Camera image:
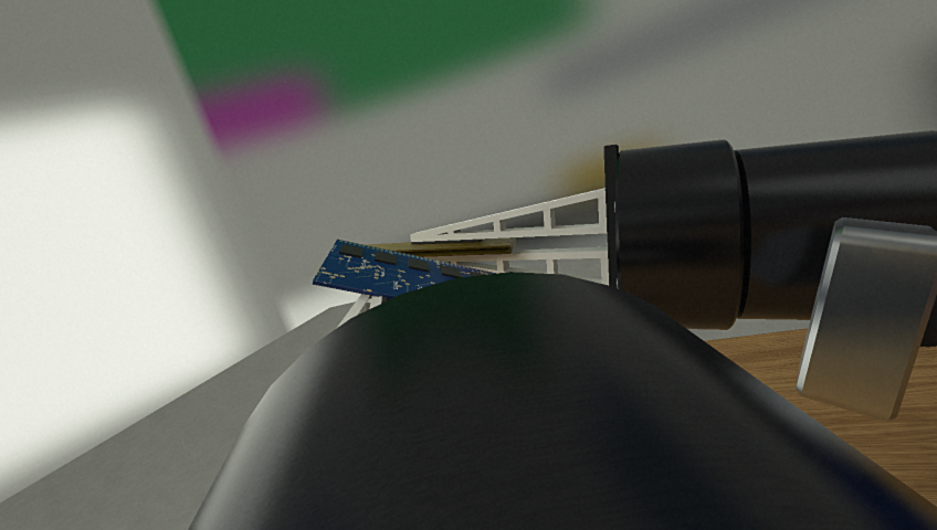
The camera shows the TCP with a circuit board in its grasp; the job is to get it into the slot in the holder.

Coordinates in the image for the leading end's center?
(439, 262)

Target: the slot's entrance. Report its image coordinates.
(418, 253)

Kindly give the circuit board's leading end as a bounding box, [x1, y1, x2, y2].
[341, 240, 529, 283]

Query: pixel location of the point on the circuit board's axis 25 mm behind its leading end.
(443, 279)

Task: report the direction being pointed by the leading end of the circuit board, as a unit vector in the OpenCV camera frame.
[-0.13, -0.29, 0.95]

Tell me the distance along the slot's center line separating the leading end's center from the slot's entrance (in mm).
22.5 mm

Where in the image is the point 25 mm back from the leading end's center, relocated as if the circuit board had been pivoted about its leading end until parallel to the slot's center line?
(423, 274)

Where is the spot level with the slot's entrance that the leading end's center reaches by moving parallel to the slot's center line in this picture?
(450, 253)

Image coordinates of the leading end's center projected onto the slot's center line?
(403, 261)

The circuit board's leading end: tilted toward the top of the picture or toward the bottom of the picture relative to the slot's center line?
Up

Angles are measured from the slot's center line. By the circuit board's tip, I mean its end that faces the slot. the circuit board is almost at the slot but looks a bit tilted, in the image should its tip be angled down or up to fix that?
its tip should be angled down.

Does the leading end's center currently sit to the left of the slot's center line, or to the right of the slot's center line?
Right

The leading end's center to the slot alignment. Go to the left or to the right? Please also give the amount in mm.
Left, 17.4 mm

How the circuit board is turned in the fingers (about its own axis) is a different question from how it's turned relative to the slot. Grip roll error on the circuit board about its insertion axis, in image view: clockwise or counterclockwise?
clockwise

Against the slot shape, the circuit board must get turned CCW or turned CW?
CCW

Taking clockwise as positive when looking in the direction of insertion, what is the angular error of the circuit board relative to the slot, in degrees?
19°

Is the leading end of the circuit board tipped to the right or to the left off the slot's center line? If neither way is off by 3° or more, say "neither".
Left

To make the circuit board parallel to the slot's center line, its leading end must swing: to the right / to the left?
Right
